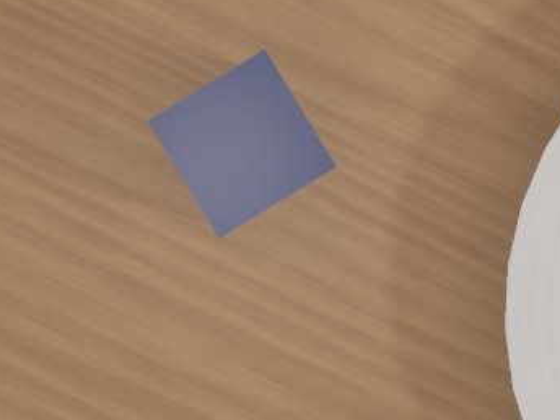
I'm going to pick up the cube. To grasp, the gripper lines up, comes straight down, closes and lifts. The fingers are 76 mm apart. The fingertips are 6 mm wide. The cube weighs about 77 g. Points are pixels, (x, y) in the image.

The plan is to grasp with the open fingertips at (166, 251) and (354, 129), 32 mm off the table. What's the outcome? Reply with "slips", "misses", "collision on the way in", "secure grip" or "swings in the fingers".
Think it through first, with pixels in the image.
Way in: clear.
The fingers overlap it by 12 mm from their tips.
Width at the pads: 44 mm
Once gripped, the pads press on it head-on.
Weight: about 77 g
Center of mass: (239, 147), 17 mm horizontally from the middle of where it's gripped
The pads can hold that.
Answer: secure grip
